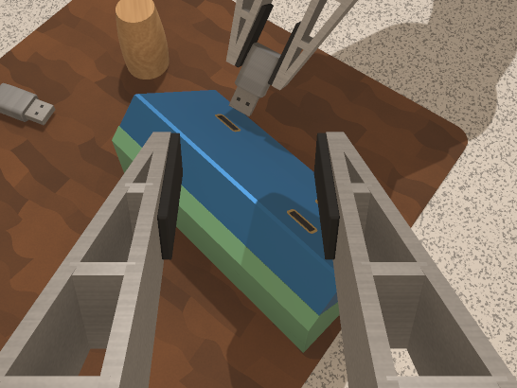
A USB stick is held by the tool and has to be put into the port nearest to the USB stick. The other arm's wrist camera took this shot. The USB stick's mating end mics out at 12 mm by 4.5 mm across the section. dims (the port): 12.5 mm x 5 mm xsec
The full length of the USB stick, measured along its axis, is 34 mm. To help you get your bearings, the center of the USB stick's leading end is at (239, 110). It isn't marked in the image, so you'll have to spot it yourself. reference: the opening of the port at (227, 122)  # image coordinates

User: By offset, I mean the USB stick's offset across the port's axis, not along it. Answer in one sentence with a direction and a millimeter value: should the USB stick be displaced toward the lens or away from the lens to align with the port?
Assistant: It should be displaced 4.3 mm toward the lens.
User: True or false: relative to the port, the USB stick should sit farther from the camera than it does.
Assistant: False
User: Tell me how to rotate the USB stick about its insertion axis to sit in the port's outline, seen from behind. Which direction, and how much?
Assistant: Clockwise, 18 degrees
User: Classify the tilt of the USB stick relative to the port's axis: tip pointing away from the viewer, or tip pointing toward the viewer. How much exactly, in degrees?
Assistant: Toward, 2°
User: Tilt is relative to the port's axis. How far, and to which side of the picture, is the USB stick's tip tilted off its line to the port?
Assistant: 4° to the right
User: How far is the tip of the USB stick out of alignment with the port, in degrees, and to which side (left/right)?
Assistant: 4 degrees, right
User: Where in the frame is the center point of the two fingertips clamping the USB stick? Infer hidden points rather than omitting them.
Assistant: (256, 73)
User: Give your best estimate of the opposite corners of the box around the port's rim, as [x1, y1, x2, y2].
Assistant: [216, 115, 239, 130]
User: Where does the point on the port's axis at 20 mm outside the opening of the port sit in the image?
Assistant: (245, 90)
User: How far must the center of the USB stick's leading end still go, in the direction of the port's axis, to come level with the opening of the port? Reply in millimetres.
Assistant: 7.5 mm
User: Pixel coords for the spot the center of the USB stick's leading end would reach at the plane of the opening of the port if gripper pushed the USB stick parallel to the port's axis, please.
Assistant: (233, 122)
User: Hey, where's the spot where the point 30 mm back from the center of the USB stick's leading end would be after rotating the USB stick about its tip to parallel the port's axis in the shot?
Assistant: (267, 60)
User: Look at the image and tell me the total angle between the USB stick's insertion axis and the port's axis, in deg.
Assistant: 4°
